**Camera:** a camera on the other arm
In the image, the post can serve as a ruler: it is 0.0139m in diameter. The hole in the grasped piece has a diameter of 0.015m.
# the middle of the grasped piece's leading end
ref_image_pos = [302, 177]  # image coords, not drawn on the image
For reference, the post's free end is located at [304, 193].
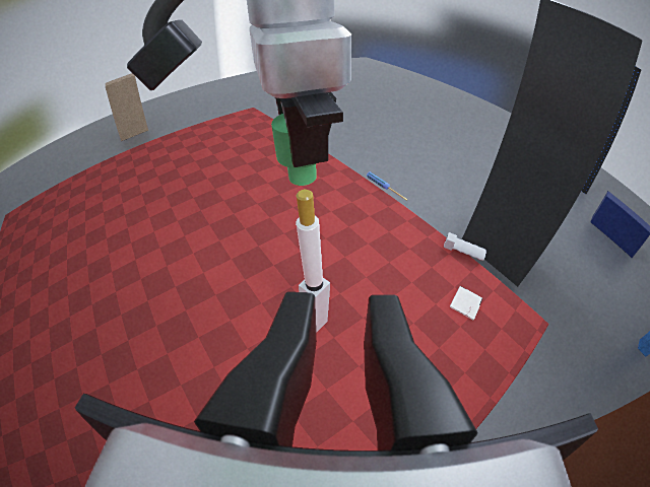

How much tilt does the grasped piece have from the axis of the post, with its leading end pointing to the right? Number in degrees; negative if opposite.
0
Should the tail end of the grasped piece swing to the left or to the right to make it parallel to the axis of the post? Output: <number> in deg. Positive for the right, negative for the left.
0
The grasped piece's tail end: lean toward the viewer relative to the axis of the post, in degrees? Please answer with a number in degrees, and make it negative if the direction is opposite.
0
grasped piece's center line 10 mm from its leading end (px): [301, 166]
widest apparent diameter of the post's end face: 13 px
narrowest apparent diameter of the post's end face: 8 px
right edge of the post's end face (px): [310, 192]
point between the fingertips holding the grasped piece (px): [302, 144]
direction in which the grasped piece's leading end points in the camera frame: [0.03, 0.64, 0.77]
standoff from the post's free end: 17 mm
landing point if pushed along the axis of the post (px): [304, 193]
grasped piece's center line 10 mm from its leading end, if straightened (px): [301, 166]
